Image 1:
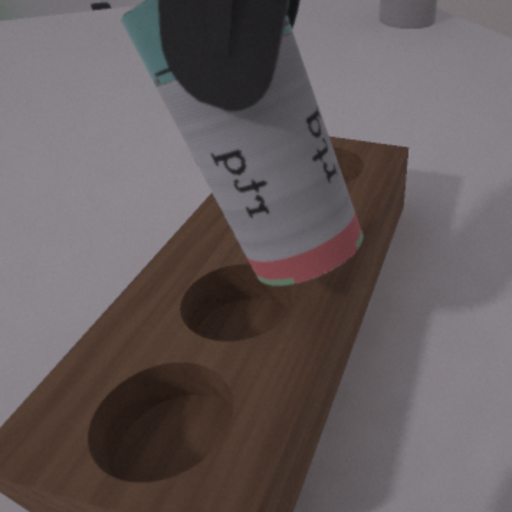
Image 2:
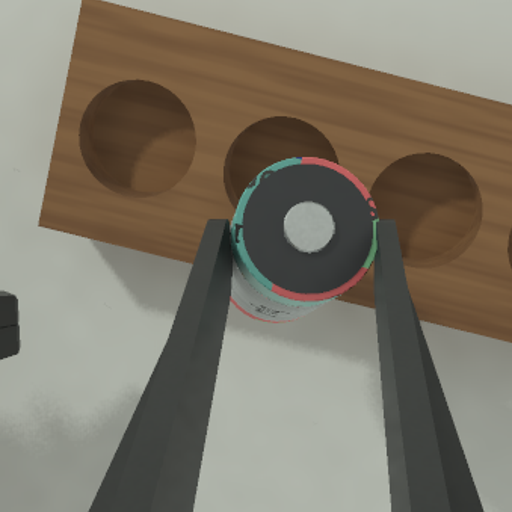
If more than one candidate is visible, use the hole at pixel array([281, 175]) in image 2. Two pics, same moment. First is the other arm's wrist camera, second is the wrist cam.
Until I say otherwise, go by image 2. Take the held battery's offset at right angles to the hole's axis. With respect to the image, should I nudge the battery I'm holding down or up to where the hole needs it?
up
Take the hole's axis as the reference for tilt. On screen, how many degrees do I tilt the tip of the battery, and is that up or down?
18.6°, up
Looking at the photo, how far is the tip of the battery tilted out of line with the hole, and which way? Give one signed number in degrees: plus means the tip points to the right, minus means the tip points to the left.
-10.7°
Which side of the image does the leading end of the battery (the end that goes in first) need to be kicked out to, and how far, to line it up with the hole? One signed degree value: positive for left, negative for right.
-10.7°
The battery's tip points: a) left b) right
a
